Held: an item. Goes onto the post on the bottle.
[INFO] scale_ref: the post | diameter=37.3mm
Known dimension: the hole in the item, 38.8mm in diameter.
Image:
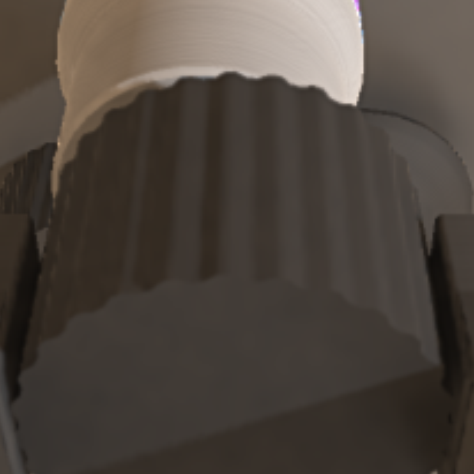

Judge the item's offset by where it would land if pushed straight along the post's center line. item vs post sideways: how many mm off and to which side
4.2 mm, right
